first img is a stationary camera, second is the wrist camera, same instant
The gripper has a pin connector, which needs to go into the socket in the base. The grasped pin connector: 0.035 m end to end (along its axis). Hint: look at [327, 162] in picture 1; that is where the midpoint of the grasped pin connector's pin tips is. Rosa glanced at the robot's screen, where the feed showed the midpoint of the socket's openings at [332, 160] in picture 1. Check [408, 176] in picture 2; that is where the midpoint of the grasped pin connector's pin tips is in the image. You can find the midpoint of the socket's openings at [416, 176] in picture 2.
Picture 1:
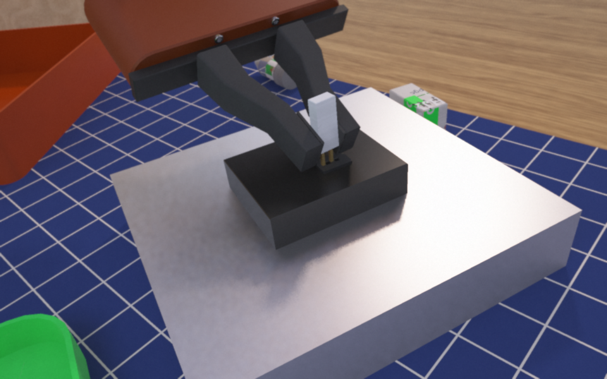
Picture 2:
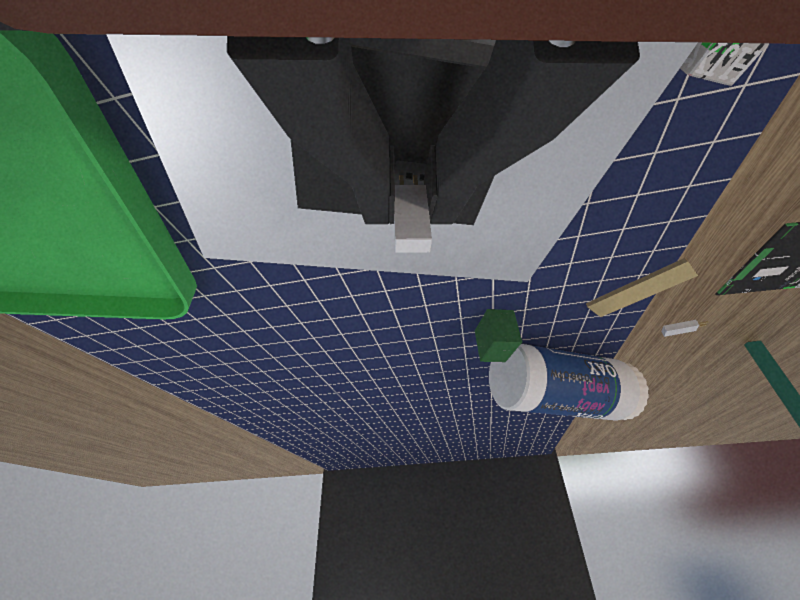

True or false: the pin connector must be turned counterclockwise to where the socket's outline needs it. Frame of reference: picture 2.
False
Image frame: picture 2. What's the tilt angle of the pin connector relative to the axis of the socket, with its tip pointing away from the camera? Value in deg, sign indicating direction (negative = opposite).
0
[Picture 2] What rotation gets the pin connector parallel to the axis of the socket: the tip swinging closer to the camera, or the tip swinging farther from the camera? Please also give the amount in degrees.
0°
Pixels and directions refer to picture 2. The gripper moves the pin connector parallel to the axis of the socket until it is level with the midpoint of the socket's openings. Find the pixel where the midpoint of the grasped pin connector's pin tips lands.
[408, 176]
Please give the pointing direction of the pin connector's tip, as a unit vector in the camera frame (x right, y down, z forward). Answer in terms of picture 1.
[0.10, 0.80, 0.59]
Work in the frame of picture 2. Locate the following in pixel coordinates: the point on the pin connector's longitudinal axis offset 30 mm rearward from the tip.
[412, 234]
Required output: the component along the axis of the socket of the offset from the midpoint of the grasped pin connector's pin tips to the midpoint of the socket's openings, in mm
0.2 mm
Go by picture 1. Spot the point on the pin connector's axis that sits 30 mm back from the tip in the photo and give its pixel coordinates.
[322, 108]
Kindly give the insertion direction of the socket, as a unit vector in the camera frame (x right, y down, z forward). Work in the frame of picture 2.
[-0.03, -0.81, 0.58]
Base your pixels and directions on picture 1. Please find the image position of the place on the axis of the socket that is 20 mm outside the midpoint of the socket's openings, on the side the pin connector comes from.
[329, 125]
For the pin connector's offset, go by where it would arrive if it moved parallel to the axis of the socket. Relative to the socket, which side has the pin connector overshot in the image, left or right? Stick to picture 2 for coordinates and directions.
Left
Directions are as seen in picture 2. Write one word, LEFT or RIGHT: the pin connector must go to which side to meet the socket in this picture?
RIGHT
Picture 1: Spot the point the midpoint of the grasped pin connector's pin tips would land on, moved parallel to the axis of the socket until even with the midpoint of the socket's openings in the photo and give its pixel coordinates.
[327, 163]
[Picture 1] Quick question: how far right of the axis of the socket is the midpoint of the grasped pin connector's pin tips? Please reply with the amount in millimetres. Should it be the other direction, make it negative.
-2.5
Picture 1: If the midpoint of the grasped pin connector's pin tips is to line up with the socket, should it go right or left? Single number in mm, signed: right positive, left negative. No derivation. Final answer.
+2.5
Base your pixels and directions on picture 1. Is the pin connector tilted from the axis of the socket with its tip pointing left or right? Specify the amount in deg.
0°
